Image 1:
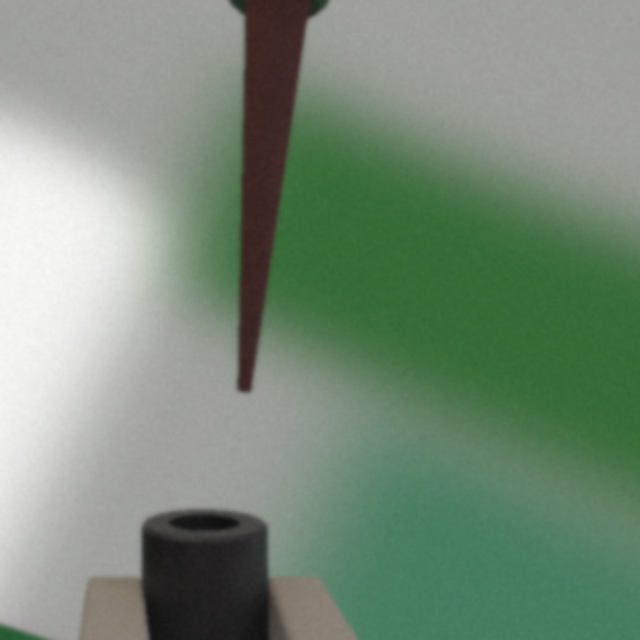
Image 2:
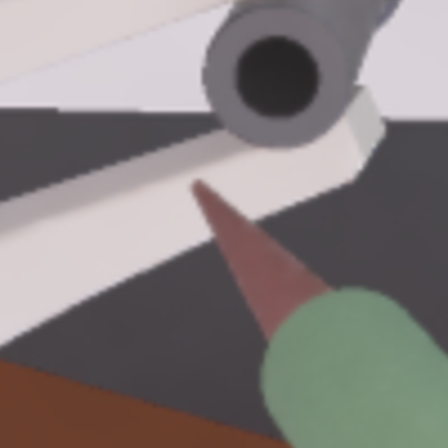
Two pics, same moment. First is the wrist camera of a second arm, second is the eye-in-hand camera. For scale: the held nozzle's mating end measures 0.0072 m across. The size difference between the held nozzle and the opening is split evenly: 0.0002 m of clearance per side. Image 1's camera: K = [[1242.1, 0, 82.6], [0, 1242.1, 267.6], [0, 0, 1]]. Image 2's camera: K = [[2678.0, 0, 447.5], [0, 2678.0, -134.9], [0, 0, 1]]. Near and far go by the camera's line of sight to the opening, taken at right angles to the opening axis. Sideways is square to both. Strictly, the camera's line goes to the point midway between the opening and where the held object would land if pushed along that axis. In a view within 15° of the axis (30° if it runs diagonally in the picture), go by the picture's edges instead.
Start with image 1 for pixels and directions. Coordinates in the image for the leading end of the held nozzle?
(244, 391)

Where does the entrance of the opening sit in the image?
(204, 522)

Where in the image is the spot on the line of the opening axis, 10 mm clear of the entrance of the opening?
(203, 428)

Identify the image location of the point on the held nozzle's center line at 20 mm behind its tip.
(260, 206)

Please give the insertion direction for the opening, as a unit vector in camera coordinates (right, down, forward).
[0.01, 1.00, 0.03]

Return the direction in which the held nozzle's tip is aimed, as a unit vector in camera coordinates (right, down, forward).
[-0.12, 0.95, -0.30]

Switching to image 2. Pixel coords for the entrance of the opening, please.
(277, 77)

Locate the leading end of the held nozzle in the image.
(198, 187)

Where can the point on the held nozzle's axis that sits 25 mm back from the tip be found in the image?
(271, 279)

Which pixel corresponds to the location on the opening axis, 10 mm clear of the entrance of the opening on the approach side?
(262, 106)

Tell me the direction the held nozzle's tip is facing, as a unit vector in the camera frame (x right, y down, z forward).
[-0.31, -0.16, 0.94]

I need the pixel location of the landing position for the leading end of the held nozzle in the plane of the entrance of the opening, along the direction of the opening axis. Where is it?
(222, 140)

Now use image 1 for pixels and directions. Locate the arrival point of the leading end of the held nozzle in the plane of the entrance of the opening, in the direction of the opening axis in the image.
(245, 537)

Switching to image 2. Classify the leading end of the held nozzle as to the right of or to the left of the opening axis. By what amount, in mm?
2 mm left

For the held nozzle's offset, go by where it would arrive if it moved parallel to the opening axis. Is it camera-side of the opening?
No.

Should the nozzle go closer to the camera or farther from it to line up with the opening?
Closer

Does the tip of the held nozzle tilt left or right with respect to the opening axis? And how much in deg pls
18.8 deg left

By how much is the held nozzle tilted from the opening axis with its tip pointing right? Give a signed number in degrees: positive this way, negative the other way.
-18.8

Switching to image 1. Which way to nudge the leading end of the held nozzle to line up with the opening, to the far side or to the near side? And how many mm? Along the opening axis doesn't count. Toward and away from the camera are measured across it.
6 mm to the far side

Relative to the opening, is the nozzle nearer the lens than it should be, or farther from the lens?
Nearer
